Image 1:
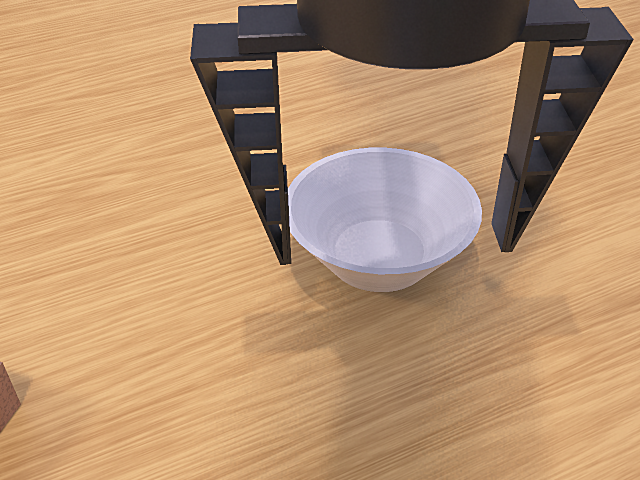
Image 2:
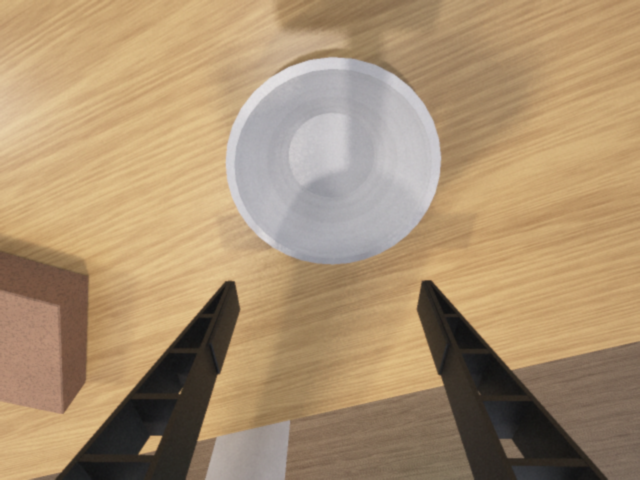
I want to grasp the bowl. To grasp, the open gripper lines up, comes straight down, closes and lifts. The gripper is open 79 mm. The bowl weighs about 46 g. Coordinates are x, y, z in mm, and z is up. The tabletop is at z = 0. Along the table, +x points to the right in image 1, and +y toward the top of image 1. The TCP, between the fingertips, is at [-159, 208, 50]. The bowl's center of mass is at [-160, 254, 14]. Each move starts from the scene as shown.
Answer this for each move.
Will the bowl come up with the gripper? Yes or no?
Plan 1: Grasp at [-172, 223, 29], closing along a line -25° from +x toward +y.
No
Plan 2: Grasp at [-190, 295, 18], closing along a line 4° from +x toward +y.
No
